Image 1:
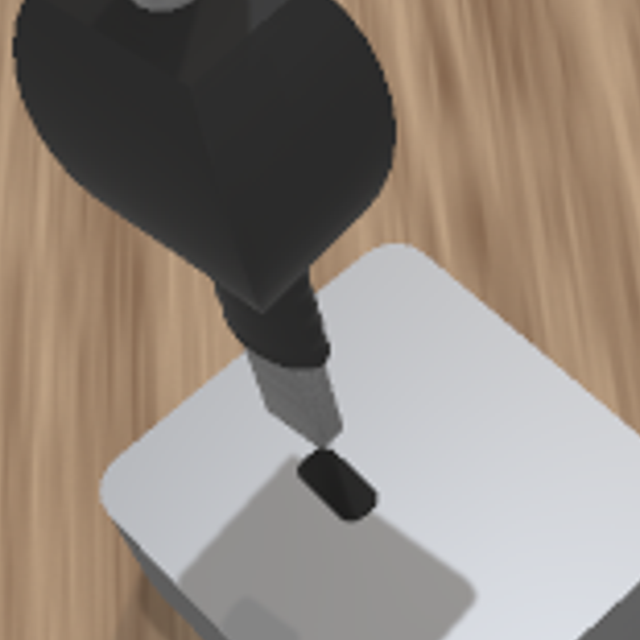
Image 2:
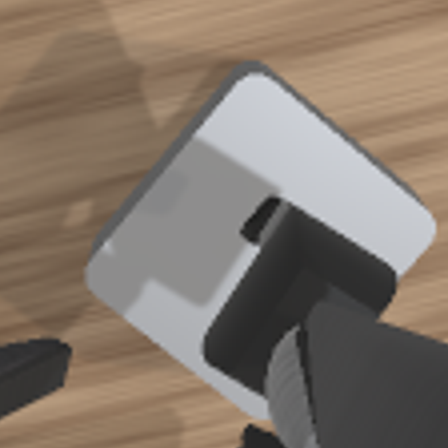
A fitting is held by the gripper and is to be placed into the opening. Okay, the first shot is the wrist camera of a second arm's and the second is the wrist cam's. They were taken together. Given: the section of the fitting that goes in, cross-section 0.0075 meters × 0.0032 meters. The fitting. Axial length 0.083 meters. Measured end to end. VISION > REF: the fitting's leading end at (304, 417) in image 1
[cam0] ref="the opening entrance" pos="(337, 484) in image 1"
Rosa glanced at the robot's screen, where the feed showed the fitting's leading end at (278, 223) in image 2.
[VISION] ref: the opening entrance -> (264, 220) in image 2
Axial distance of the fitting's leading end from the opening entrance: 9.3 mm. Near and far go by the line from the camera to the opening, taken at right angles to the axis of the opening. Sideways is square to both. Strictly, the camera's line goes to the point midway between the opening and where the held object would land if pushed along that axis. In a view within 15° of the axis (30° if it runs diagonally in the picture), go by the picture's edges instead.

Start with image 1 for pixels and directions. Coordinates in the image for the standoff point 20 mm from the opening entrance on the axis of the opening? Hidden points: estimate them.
(299, 370)
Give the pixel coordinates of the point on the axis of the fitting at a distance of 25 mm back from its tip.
(251, 253)
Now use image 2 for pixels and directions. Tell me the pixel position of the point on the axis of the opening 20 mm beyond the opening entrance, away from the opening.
(271, 254)
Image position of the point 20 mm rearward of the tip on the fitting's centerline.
(286, 260)
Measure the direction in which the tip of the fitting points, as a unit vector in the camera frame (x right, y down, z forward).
[-0.02, -0.29, 0.96]
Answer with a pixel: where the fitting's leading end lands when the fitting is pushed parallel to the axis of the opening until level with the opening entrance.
(274, 209)
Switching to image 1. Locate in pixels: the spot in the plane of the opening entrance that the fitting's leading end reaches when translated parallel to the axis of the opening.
(321, 467)
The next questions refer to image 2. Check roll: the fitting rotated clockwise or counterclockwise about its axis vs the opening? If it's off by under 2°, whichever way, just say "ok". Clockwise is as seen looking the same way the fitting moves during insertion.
Counterclockwise
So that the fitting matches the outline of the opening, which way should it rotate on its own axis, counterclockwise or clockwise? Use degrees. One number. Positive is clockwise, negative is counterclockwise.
7.2
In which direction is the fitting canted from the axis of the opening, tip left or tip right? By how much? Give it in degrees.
0.3° right
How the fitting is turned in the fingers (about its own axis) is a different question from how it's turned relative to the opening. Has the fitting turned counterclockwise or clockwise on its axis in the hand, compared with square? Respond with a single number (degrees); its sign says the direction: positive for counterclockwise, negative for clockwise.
-6.0
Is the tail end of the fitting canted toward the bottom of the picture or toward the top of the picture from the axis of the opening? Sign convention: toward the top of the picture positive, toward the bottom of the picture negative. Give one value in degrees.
-0.5
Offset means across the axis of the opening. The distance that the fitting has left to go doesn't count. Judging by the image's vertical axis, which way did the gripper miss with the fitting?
Up
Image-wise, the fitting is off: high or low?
High
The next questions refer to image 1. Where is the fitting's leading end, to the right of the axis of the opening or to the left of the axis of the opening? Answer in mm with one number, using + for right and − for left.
-1
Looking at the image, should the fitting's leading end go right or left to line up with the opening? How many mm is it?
1 mm right
